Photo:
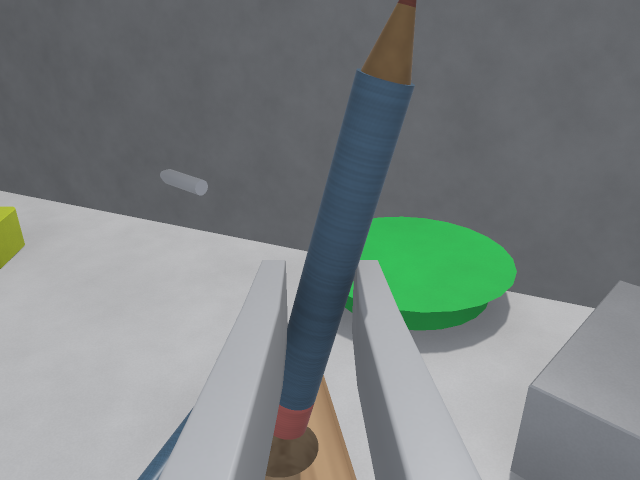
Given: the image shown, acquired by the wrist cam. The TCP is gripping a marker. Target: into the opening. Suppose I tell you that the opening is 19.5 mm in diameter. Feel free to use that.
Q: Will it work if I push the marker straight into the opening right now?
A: Not yet. Swing the marker's upper end 14° left, pivoting on its leading end. Then push it straight in.
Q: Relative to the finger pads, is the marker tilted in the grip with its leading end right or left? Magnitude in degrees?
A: Left, 14°
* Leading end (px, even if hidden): (284, 425)
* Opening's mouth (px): (281, 446)
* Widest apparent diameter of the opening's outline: 74 px
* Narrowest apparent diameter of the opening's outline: 57 px
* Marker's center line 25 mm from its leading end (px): (306, 348)
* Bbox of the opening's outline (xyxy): [244, 419, 318, 477]
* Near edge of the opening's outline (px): (282, 477)
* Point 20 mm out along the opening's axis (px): (279, 387)
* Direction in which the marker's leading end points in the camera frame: [-0.24, 0.88, 0.41]
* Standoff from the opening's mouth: 7.0 mm
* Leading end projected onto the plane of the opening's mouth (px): (284, 444)
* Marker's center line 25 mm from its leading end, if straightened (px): (281, 346)
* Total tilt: 14°
